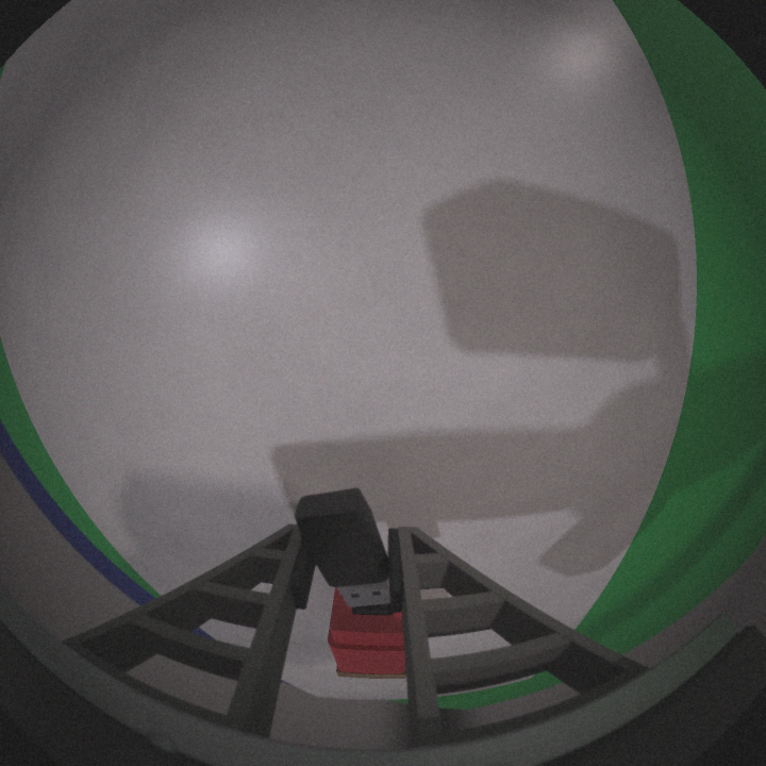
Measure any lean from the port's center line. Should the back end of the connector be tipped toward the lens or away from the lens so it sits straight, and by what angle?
Toward the lens, 5.7°

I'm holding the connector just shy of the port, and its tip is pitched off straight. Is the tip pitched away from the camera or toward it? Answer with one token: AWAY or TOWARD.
TOWARD

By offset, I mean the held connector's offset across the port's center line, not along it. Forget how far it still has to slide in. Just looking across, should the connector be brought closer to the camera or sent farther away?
farther away

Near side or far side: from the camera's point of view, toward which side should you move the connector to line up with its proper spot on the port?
Far side

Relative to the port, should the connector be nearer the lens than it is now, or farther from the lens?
Farther

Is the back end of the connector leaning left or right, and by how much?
Left, 13.9°
